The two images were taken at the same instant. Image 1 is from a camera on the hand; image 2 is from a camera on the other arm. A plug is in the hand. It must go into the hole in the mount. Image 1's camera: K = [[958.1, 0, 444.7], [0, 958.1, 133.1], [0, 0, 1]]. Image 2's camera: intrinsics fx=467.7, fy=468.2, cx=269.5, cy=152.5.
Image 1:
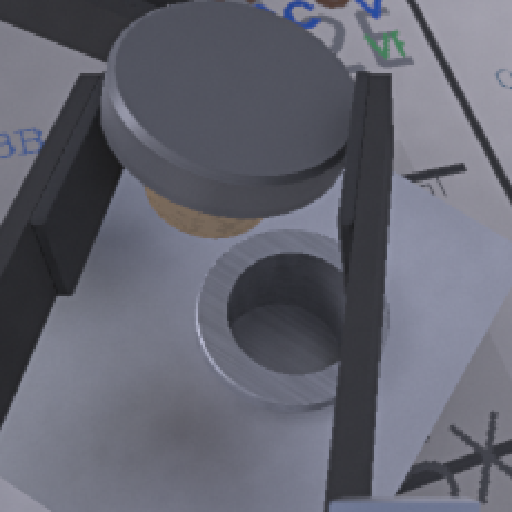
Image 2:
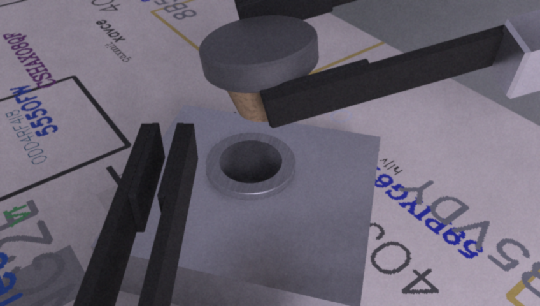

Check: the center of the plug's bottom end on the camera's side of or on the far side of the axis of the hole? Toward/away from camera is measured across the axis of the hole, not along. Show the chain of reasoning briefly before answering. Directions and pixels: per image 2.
Image 2: leading end at (267, 105), hole at (250, 160)
Image 1: leading end at (209, 187), hole at (295, 311)
Let g be the gap along the axis, d the offset away from image 2's camera, and s the offset to the right in image 2
s ≈ 6.6 mm
In image 2 it looks 18.8 mm out along the axis: 0.73 g + 0.68 d - 0.02 s = 18.8
In image 1 it looks -19.2 mm across the axis (right is positive): 1.0 d - 0.04 s = -19.2
Solving: g = 43.6 mm, d = -18.9 mm
Answer: Camera's side

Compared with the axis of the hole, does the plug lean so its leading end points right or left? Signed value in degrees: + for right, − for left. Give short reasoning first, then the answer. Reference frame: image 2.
Leading end at (267, 105)
20 mm back along its center line: (259, 51)
If it were straight, that would be at (267, 53)
The difference has a component of 8.3 px left
At about 3.17 px/mm, that's 8.3 / 3.17 = 2.6 mm
Its upper end leans asin(2.6 / 20) = 7° that way, so its leading end points right
Answer: +7

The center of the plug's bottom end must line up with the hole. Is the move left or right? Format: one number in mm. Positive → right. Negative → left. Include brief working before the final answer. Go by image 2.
Leading end at (267, 105), hole at (250, 160)
Gap along the axis ≈ 43.6 mm
Pushed straight in, it lands at (266, 192)
Its miss has a component of 15.6 px right
Scale that way ≈ 2.38 px/mm
Offset = 15.6 / 2.38 = 6.6 mm
Answer: -6.6

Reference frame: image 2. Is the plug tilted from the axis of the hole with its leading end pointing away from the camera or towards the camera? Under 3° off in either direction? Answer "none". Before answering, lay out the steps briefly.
If it were straight, the plug would be seen about 54° from end-on
It's seen about 58° from end-on
Its upper end leans 58 - 54 = 4° away from the camera, so its leading end points towards the camera
Answer: Towards
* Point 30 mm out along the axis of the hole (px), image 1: (318, 234)
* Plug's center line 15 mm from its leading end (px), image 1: (228, 126)
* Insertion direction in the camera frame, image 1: [-0.26, 0.60, 0.76]
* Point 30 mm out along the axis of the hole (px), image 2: (249, 104)
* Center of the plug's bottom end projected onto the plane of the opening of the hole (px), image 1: (193, 310)
